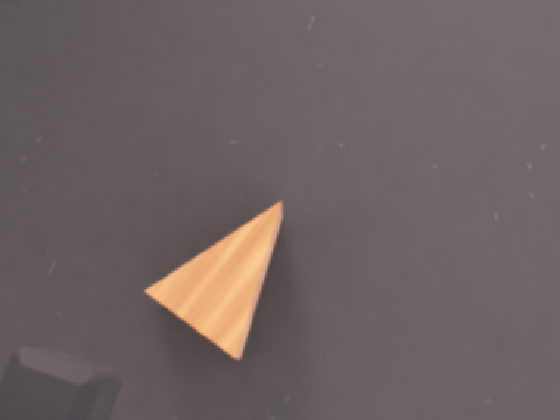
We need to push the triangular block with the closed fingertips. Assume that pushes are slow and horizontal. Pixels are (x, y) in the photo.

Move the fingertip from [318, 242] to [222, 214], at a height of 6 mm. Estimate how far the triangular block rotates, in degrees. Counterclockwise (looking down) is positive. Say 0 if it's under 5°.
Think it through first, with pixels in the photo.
In the photo, it goes mostly left.
The center of mass is at [224, 287].
The push's line passes above the center of mass.
Pushing left, above the center of mass, turns it counterclockwise.
Answer: 51
